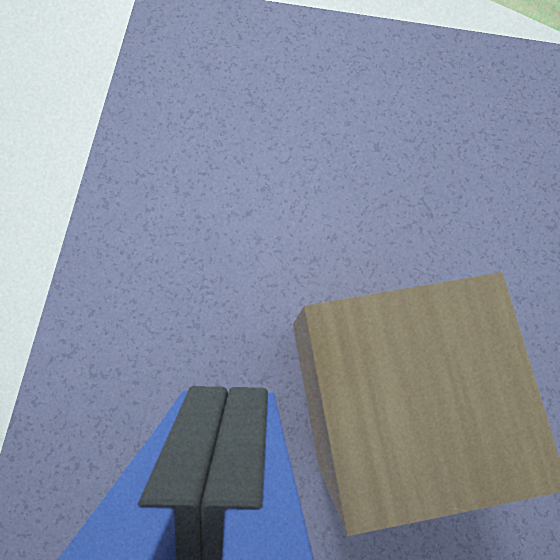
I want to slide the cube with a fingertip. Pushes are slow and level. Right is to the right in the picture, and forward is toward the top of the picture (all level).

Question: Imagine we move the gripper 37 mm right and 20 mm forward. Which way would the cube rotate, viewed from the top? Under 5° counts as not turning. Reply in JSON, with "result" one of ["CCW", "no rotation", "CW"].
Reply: {"result": "CW"}

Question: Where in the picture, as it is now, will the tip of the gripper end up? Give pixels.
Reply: [378, 341]

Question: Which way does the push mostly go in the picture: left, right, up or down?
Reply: right

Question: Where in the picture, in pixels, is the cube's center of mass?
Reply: [395, 385]

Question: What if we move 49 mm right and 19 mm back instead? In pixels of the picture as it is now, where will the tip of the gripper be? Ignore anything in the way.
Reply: [438, 514]

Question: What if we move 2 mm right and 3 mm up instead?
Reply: [235, 427]
